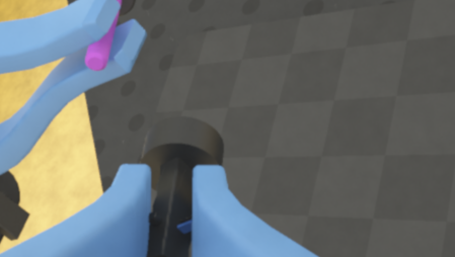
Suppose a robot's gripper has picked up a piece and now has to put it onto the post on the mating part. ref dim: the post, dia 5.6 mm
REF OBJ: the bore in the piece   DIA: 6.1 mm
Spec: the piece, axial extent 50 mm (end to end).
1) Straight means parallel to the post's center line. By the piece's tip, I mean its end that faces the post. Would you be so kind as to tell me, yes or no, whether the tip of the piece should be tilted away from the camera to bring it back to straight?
Yes
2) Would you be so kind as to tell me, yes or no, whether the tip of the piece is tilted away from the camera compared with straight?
No
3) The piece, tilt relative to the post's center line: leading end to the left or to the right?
right
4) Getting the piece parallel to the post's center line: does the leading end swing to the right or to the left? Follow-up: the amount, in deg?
2 deg left
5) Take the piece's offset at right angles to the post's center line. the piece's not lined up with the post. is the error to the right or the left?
to the right
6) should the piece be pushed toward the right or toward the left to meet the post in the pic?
toward the left
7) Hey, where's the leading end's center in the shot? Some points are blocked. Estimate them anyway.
(184, 144)
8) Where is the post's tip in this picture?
(95, 63)
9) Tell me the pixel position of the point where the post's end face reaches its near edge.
(96, 57)
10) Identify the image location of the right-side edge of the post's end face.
(103, 65)
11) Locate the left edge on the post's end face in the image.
(87, 62)
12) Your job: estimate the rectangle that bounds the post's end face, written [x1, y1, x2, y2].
[87, 57, 103, 70]
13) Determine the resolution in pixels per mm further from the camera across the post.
3.2
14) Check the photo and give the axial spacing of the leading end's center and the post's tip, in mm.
28.1
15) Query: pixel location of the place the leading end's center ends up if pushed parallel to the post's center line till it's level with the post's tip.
(191, 69)
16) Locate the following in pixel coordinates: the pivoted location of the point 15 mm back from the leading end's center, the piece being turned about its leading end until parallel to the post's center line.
(180, 193)
